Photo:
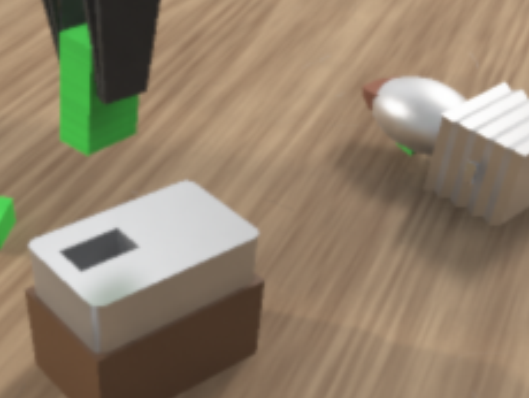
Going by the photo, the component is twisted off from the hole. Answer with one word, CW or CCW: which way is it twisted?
CCW

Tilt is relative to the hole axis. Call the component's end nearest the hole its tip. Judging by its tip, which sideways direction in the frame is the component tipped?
Left

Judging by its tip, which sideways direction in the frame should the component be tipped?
Right

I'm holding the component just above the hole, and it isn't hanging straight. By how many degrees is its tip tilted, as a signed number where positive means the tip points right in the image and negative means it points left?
-5°

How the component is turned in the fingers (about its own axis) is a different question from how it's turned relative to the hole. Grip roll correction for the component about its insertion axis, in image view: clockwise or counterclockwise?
clockwise

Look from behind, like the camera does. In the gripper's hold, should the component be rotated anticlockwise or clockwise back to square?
It should be rotated clockwise by 16 degrees.

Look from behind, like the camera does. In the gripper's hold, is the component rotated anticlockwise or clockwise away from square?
It's rotated anticlockwise by 16 degrees.

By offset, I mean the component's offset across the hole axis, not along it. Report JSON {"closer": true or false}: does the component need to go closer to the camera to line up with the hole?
{"closer": true}

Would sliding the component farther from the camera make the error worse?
Yes

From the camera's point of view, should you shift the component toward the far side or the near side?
The near side

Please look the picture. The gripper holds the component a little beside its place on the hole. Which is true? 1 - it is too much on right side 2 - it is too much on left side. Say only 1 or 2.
1
